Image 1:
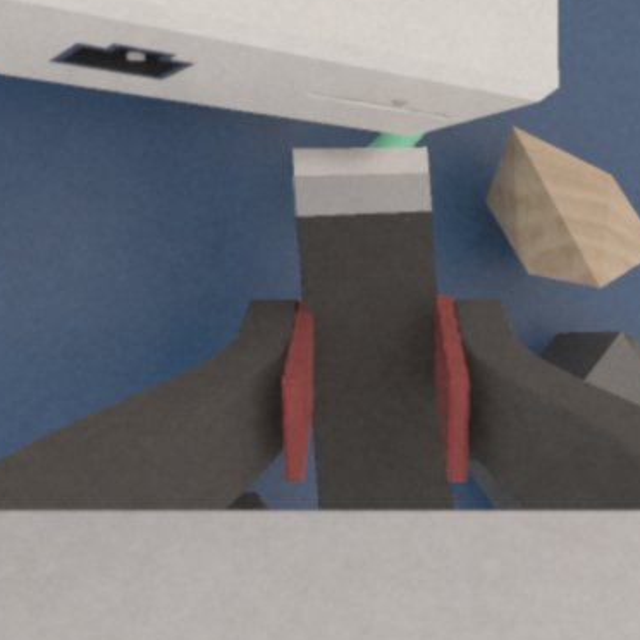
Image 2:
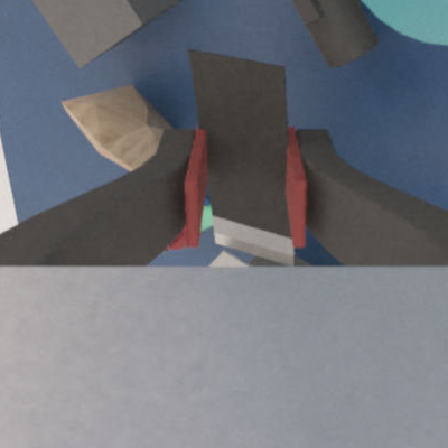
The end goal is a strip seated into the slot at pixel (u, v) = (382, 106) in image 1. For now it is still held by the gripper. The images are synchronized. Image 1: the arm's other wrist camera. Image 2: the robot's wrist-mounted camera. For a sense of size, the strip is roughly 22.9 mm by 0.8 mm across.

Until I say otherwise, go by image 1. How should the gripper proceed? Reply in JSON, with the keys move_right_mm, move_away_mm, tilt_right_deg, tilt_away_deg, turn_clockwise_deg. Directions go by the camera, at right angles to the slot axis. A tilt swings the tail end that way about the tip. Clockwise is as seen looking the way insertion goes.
{"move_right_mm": 3.1, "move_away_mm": -17.5, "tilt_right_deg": -4, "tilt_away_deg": -3, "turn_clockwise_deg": 10}

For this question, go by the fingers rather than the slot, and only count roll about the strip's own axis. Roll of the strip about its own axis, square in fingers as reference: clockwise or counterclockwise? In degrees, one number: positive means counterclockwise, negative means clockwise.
-26
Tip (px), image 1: (360, 148)
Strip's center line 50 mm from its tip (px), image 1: (385, 473)
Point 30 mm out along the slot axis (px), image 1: (382, 324)
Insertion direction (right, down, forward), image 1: [0.00, -1.00, 0.06]
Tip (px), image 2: (254, 253)
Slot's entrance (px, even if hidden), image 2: (242, 316)
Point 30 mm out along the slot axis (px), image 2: (241, 233)
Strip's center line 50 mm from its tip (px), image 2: (238, 94)
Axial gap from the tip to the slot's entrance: 0.2 cm
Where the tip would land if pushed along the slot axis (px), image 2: (254, 259)
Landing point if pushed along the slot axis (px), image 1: (360, 132)

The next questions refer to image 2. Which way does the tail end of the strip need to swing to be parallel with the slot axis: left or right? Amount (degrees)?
Right, 5 degrees
